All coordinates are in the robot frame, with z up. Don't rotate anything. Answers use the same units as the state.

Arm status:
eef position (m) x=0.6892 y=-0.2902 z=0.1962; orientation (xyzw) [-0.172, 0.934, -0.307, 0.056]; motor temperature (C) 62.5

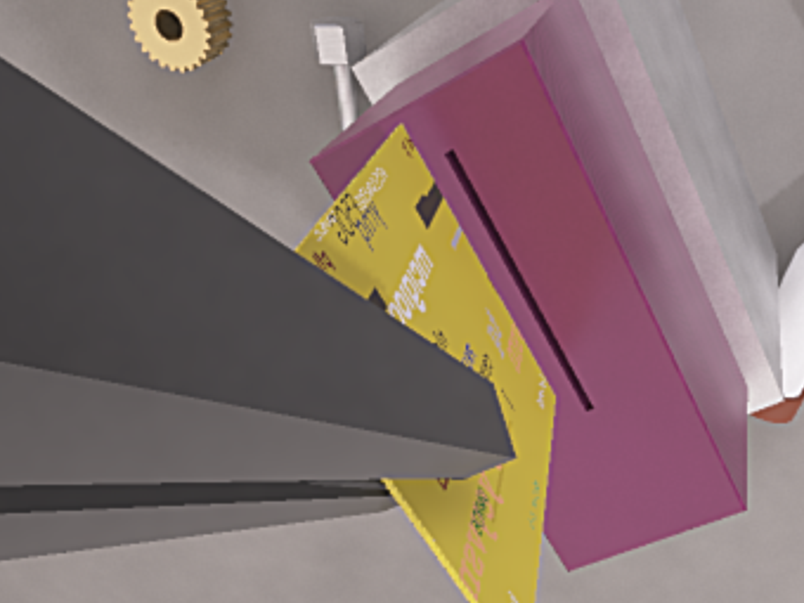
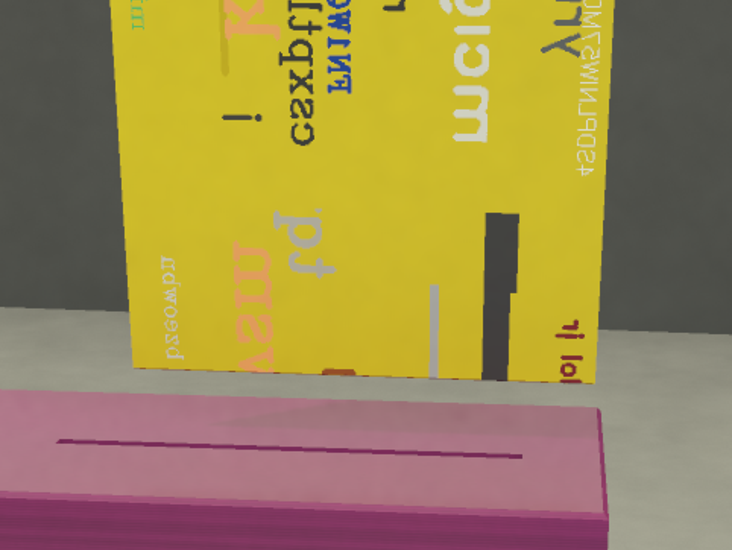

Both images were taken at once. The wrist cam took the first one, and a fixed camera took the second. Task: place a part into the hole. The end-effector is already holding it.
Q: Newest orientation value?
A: [-0.172, 0.934, -0.307, 0.056]
